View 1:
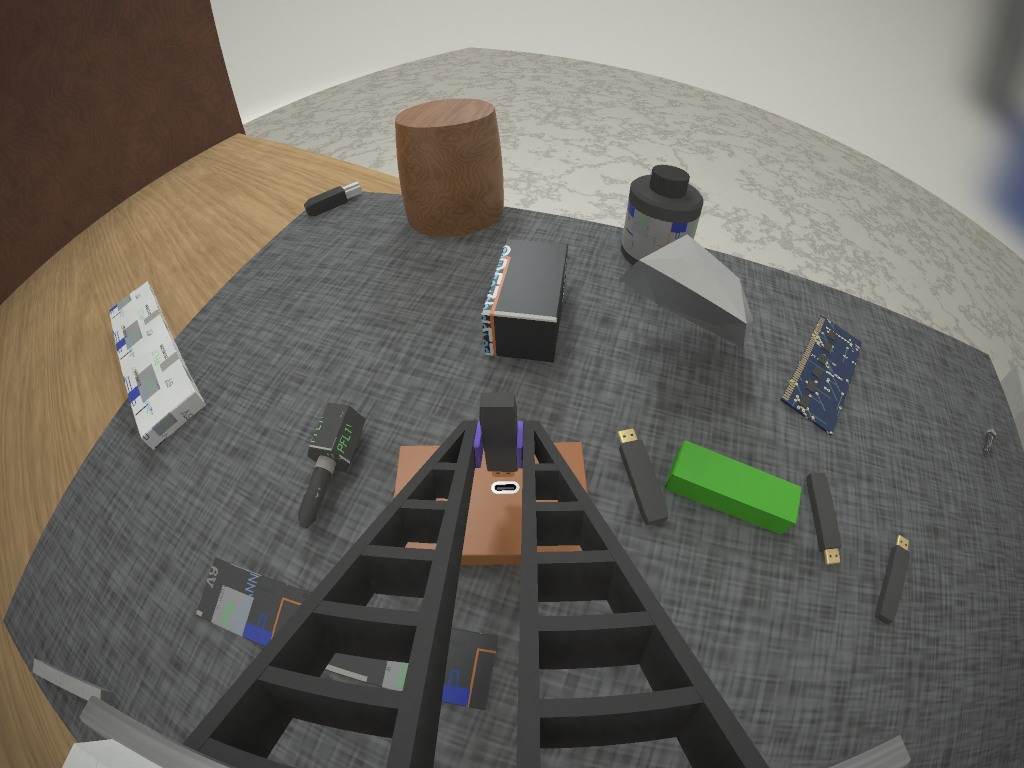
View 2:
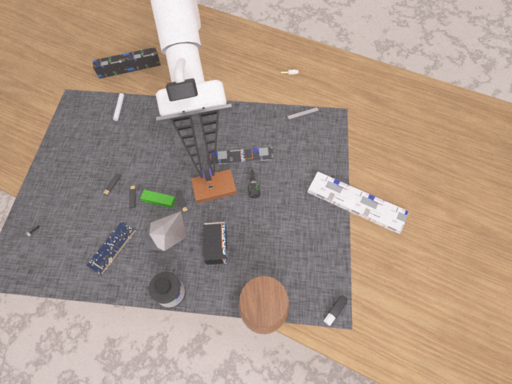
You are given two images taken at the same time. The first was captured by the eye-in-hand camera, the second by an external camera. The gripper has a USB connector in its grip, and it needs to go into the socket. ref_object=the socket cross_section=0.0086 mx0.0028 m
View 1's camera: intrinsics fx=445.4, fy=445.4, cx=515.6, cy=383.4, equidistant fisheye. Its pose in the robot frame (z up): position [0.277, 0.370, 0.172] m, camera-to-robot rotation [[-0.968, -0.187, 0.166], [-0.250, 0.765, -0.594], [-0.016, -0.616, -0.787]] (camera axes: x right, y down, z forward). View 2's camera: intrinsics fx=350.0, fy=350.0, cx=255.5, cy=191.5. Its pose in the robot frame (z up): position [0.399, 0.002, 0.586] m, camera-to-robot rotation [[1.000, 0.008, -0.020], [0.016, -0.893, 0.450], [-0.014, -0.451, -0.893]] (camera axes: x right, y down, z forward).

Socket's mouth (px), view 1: (505, 487)
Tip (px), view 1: (503, 474)
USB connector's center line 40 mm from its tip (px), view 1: (497, 410)
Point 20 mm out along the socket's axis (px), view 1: (503, 463)
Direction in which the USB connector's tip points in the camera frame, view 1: [0.02, 0.62, 0.79]
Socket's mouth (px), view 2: (210, 186)
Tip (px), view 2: (209, 181)
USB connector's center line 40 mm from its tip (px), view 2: (206, 170)
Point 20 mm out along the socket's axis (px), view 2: (209, 181)
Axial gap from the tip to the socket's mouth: 1.63 cm
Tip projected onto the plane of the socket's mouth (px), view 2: (210, 185)
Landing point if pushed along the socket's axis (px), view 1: (505, 492)

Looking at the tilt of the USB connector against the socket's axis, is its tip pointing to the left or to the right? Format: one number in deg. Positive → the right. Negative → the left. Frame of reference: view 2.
0

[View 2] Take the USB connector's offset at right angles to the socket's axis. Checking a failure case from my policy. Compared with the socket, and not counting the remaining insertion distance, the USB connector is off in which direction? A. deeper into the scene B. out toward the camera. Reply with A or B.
A

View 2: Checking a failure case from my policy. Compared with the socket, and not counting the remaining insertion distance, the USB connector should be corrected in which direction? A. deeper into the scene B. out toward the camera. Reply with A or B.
B
